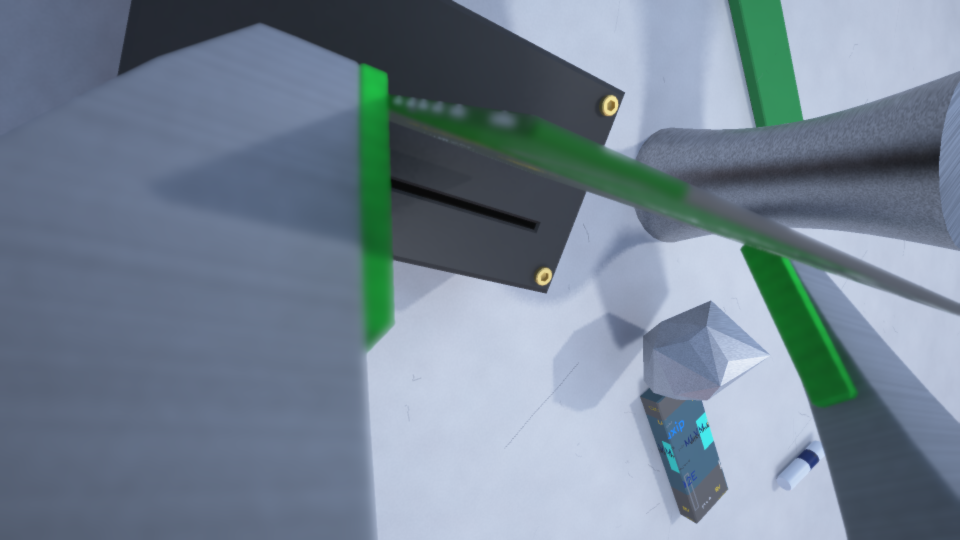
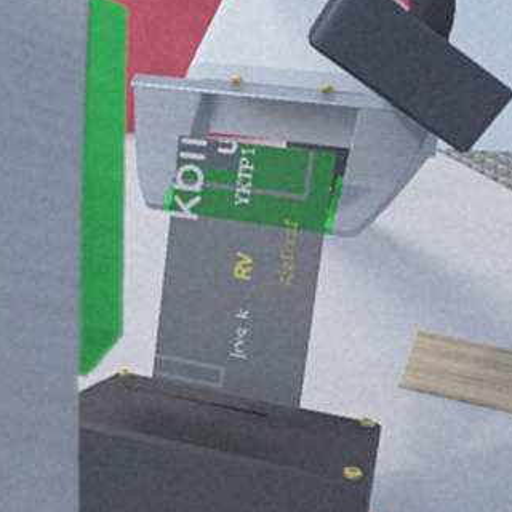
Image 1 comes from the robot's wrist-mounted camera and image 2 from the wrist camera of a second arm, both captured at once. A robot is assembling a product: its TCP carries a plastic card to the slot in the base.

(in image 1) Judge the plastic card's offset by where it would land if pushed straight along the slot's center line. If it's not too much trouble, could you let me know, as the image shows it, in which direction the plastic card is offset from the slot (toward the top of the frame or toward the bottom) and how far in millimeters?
Toward the top of the frame, 11.8 mm
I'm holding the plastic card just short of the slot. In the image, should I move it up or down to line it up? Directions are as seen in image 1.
down
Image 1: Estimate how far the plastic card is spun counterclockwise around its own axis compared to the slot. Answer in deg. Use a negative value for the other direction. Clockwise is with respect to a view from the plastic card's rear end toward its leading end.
0
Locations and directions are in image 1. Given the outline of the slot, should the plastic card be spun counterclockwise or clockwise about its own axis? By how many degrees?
0°
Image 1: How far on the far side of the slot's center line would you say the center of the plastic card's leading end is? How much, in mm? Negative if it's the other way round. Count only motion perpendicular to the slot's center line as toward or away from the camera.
-15.7
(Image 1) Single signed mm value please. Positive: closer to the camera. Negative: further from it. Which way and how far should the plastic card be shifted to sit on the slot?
-15.7
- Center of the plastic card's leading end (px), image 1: (425, 131)
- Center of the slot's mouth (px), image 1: (448, 200)
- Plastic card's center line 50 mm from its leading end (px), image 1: (555, 171)
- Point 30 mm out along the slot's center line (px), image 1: (505, 234)
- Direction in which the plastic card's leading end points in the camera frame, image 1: [-0.42, -0.33, 0.84]
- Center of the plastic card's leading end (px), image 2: (224, 393)
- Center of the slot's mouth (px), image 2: (195, 400)
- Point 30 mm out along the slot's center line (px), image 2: (205, 321)
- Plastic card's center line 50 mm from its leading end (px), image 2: (242, 251)
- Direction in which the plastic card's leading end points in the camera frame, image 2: [-0.13, 0.98, 0.11]
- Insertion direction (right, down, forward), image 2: [-0.13, 0.98, 0.11]
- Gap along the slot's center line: 9.0 mm
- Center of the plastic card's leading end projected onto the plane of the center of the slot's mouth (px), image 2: (220, 418)
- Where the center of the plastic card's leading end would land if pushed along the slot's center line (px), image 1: (411, 127)
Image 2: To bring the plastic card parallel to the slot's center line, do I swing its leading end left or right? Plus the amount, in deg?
0°
